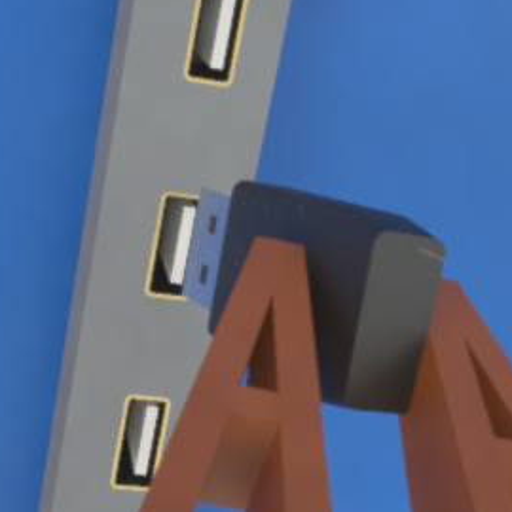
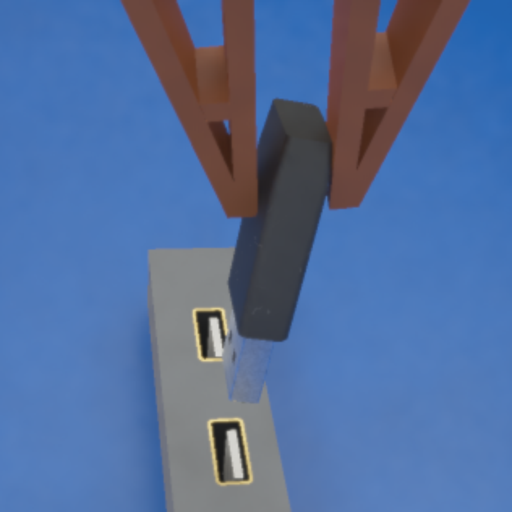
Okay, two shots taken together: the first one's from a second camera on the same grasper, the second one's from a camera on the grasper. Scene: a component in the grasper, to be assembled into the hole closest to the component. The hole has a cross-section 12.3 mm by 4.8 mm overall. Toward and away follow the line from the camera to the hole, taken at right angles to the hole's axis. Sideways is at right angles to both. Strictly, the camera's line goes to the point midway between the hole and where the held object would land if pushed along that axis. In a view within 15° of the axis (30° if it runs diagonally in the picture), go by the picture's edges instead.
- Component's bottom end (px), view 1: (209, 244)
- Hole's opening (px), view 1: (176, 246)
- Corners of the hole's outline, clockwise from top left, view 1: (165, 194), (205, 200), (187, 297), (148, 292)
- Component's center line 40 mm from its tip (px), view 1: (389, 322)
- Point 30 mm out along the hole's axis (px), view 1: (221, 348)
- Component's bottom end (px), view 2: (239, 379)
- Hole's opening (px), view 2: (229, 450)
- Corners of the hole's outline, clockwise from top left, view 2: (210, 421), (240, 420), (250, 481), (219, 483)
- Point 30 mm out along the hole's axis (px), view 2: (244, 308)
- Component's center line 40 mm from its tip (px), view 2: (301, 126)
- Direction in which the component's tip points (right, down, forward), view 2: [-0.20, 0.80, 0.56]
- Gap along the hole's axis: 11.5 mm
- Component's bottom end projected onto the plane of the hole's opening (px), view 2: (234, 429)
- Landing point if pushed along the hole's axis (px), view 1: (193, 213)
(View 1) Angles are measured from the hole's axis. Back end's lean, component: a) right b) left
a
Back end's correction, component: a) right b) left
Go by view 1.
b
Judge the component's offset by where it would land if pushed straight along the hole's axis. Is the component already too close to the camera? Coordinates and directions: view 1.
Yes
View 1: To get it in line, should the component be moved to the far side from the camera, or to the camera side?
To the far side from the camera, 2.9 mm.
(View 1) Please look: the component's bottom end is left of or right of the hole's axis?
Right
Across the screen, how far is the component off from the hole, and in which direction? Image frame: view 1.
3.5 mm to the right
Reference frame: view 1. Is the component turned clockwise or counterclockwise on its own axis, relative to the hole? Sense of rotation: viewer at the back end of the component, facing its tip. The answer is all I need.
Clockwise
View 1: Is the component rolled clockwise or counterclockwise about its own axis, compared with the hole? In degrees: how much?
Clockwise, 3 degrees
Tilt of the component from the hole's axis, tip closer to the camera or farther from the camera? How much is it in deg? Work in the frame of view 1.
Farther, 4 degrees
